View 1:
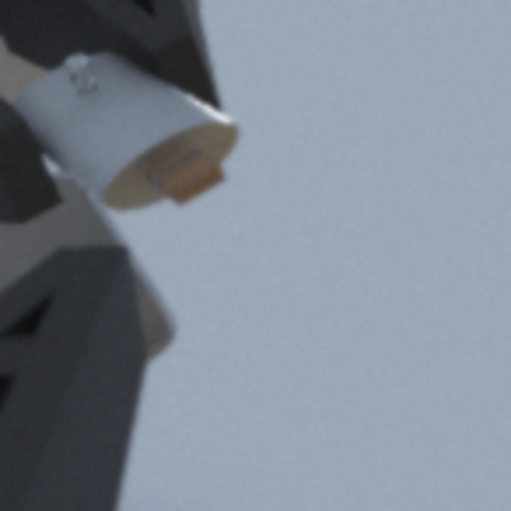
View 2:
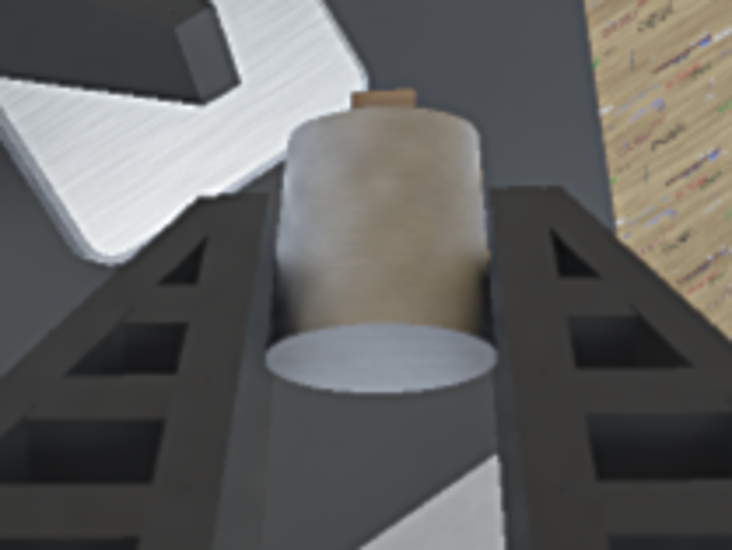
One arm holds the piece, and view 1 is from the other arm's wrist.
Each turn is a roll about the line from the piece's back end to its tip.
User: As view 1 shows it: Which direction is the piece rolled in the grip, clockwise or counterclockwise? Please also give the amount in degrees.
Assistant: 0°
